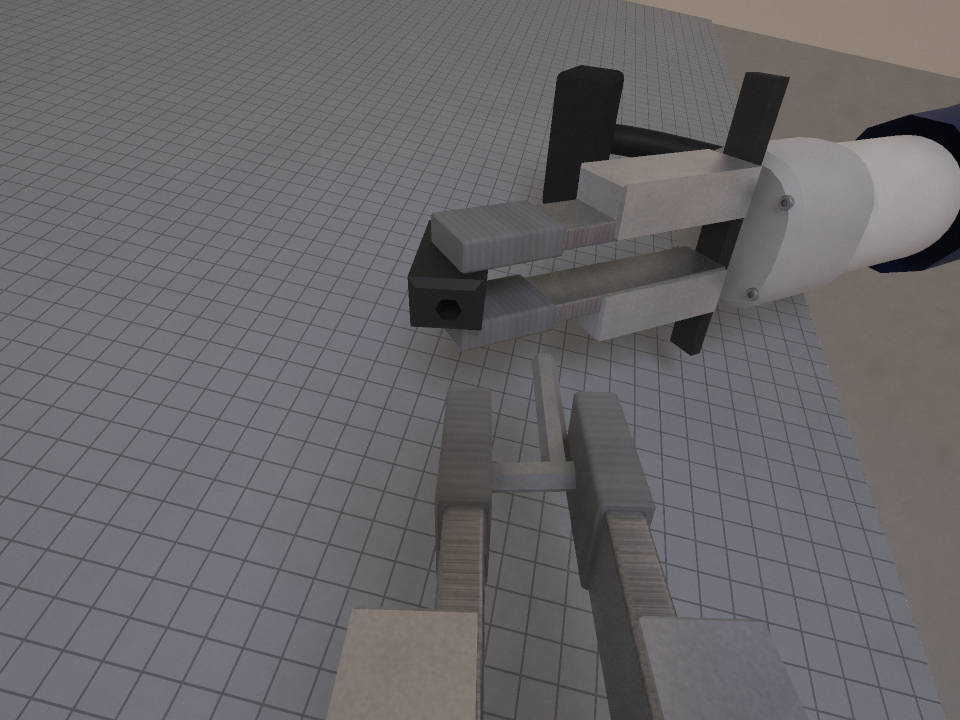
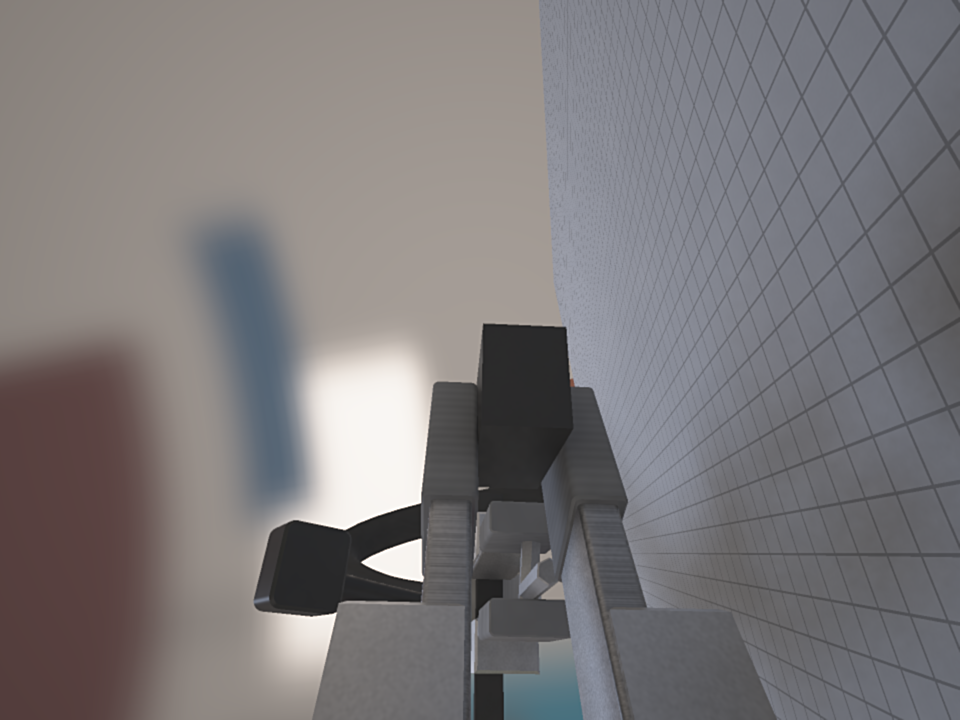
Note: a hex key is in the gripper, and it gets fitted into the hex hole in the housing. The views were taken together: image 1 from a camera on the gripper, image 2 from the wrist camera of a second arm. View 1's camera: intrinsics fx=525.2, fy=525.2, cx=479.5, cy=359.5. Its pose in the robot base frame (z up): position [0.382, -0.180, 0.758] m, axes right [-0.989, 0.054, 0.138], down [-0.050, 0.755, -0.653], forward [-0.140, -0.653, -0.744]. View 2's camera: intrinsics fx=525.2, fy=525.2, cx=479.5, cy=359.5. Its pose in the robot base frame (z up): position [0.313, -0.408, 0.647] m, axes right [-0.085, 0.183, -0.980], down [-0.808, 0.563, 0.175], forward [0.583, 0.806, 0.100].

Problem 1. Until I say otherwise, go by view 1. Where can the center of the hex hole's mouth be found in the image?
(448, 309)

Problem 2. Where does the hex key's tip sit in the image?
(543, 361)

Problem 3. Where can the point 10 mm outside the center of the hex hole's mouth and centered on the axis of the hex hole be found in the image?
(444, 329)

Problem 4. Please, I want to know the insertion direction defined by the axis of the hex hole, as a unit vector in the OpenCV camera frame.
[0.06, -0.58, 0.81]

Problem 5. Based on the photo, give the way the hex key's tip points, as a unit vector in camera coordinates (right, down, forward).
[0.02, -0.59, 0.81]

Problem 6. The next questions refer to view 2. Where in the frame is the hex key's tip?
(549, 571)

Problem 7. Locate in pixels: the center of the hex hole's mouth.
(505, 454)

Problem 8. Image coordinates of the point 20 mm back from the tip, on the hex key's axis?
(538, 582)

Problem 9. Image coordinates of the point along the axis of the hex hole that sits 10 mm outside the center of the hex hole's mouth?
(502, 465)

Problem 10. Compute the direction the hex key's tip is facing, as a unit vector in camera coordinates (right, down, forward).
[0.04, -0.50, -0.87]

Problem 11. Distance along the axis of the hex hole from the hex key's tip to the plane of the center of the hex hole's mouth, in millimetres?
6.2 mm

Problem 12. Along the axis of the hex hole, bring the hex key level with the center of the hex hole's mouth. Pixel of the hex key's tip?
(553, 568)

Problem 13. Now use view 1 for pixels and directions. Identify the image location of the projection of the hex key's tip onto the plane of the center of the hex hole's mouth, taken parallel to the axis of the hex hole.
(542, 348)

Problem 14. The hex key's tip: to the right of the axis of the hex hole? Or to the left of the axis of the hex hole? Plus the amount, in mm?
right, 27.1 mm

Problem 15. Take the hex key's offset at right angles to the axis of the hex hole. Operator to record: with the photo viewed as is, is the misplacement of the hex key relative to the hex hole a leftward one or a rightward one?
Rightward

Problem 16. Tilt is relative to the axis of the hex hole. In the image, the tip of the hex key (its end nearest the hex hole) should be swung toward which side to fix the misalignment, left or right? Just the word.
right

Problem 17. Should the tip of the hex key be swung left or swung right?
It should be swung right.

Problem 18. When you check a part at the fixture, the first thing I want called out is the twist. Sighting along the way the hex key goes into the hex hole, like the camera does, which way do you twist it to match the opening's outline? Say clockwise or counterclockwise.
clockwise

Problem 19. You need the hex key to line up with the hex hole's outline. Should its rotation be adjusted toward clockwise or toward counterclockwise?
It should be adjusted toward clockwise.

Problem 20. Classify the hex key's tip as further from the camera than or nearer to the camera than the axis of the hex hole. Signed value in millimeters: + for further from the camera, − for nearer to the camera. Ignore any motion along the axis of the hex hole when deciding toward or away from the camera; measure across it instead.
10.7

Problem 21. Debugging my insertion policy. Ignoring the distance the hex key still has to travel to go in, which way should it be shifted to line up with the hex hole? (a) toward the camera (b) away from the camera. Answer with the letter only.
a

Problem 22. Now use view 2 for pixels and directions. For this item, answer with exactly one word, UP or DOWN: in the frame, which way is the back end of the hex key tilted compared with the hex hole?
DOWN

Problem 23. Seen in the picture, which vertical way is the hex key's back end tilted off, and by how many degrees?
Down, 2°
